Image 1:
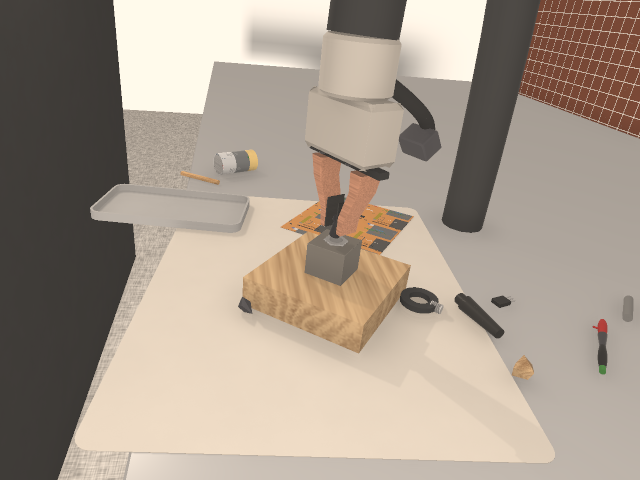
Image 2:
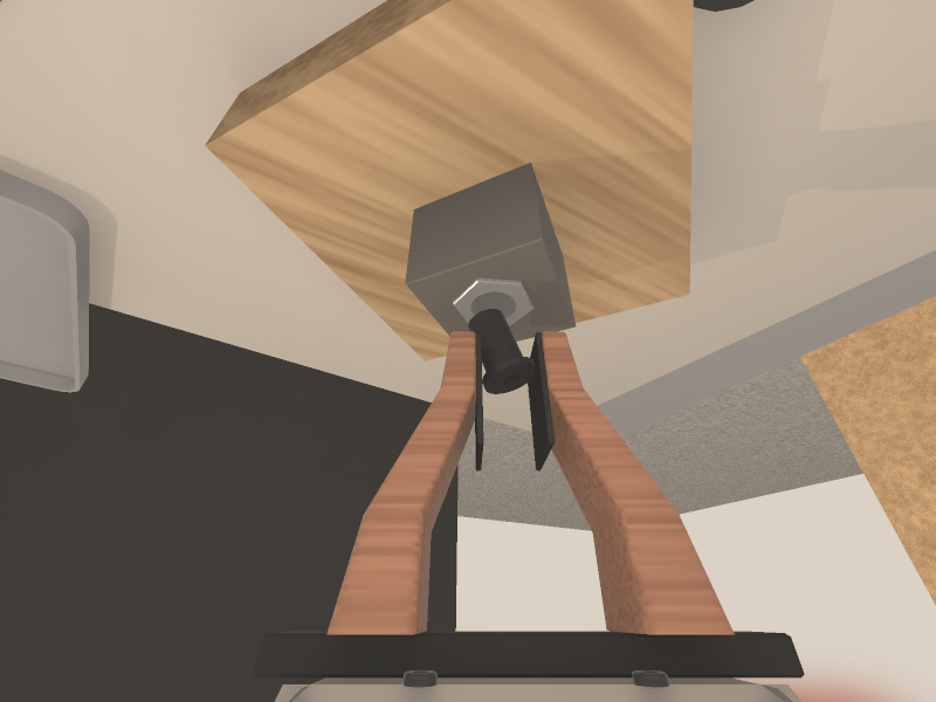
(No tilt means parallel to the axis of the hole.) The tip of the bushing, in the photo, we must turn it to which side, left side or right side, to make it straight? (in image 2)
right
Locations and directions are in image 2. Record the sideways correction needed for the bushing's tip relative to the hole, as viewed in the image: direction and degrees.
Right, 18°
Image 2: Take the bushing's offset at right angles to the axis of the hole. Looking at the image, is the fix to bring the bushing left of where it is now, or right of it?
The fix is to bring it right.
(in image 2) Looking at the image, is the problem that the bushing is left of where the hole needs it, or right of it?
It's left of it.
